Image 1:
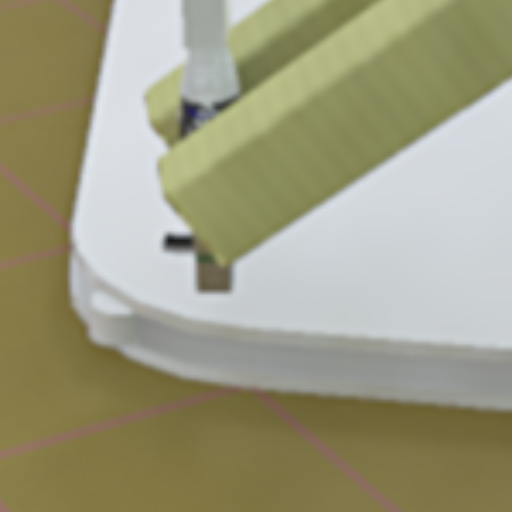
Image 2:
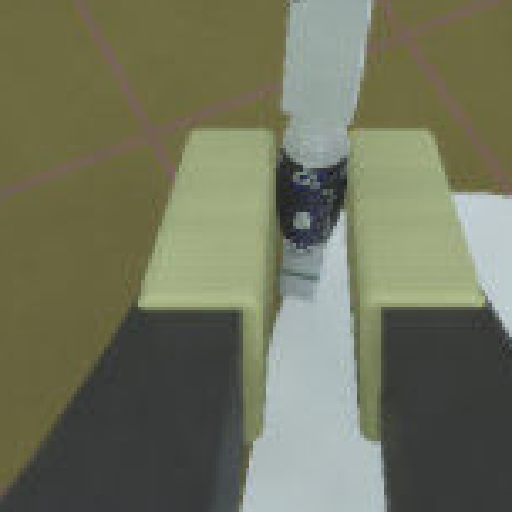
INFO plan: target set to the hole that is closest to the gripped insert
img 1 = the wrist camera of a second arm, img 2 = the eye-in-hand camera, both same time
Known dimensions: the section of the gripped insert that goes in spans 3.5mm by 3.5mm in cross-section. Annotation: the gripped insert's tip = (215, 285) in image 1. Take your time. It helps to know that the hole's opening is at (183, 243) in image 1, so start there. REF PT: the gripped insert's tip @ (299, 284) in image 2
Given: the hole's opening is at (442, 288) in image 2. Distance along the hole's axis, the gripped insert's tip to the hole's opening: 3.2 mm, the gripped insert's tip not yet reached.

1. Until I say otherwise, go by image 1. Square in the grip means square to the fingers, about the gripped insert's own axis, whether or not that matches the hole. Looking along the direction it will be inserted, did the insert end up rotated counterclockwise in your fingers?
No
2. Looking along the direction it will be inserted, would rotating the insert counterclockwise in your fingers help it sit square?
Yes
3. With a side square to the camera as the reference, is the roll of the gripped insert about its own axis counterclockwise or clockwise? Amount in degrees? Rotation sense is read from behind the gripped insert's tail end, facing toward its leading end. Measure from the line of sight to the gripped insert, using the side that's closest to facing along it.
Can't tell exactly from this view: somewhere between 30° clockwise and 13° counterclockwise. A closer look or another angle would help.
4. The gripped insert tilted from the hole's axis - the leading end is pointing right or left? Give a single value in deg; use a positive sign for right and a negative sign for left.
7
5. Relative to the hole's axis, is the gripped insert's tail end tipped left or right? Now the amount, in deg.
Left, 7°
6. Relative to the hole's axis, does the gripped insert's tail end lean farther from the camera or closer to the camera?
Farther
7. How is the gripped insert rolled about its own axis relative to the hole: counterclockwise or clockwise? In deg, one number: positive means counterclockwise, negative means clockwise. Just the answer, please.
-4
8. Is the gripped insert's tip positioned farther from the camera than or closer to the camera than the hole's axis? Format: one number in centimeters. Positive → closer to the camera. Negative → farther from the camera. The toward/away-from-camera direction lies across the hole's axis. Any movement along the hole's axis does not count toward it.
1.34
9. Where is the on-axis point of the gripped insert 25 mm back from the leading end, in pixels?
(207, 39)
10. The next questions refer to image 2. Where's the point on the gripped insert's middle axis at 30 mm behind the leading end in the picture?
(325, 60)
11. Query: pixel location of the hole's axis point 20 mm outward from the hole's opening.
(464, 174)
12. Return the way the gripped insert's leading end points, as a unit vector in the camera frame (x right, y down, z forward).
[-0.07, 0.62, 0.79]
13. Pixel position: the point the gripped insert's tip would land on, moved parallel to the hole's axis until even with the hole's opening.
(299, 300)
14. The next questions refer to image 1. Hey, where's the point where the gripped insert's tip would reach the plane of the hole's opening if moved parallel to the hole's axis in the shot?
(212, 313)
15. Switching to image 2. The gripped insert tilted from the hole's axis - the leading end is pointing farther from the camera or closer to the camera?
Closer
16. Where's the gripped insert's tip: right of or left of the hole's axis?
Left
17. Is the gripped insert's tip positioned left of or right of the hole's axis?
Left
